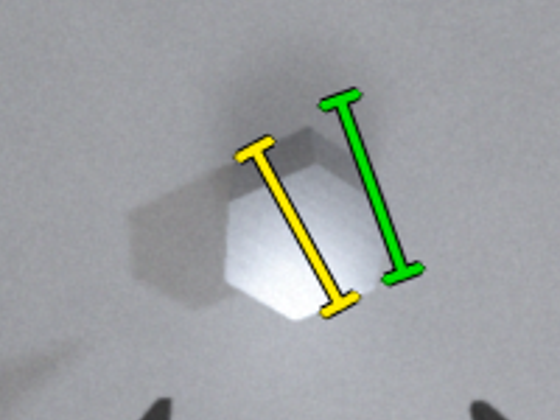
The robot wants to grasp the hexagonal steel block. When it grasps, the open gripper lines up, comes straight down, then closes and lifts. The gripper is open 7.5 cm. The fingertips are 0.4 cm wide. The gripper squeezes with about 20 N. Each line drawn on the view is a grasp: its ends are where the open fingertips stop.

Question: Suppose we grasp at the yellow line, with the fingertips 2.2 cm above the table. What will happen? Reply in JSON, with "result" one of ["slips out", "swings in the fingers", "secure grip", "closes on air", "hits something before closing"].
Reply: {"result": "secure grip"}
